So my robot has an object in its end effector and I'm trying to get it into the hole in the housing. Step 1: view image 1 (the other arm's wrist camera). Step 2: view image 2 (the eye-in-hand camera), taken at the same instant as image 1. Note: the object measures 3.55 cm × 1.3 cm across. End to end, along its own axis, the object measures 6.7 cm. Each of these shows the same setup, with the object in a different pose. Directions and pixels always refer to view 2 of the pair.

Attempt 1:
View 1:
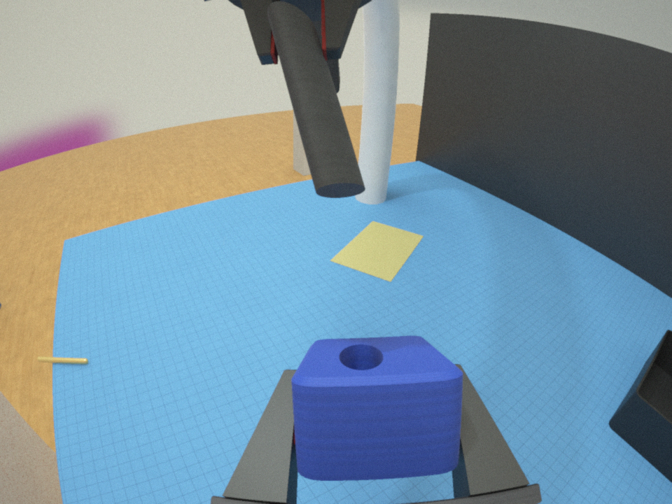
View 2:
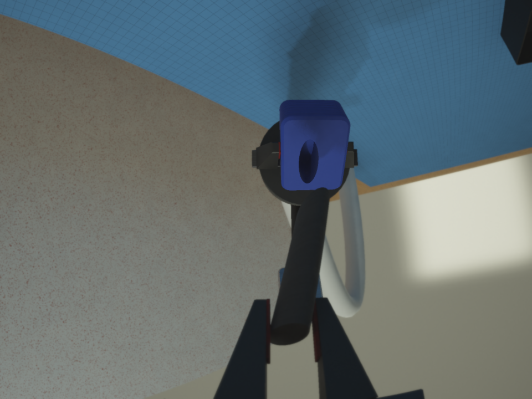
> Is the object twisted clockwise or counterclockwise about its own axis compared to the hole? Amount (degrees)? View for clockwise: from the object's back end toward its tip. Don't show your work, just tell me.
Clockwise, 17.0 deg
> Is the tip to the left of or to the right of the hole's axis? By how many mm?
Left, 2.8 mm
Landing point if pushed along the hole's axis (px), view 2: (303, 155)
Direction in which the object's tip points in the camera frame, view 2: [0.24, -0.70, 0.67]

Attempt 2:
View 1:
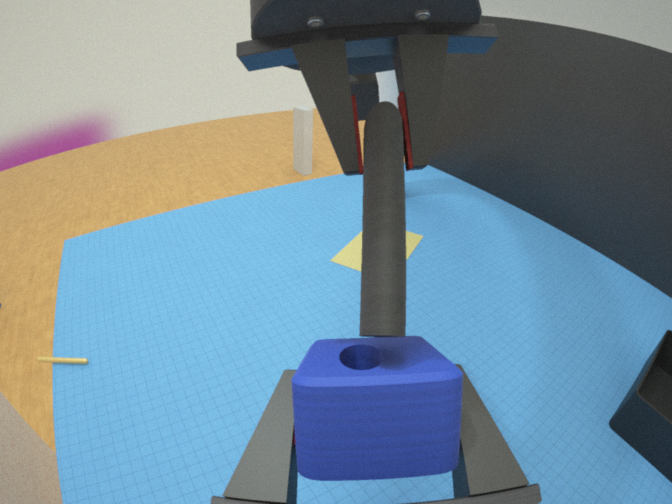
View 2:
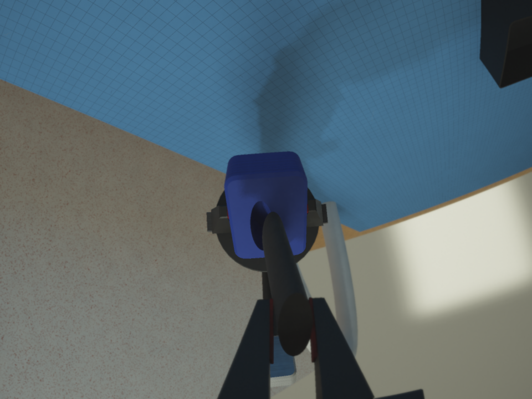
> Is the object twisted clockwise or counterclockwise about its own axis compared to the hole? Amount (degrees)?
Clockwise, 1.1 deg
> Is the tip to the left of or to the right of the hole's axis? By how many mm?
Right, 6.0 mm
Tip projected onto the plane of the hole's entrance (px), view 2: (273, 233)
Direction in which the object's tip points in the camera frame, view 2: [-0.10, -0.37, 0.93]
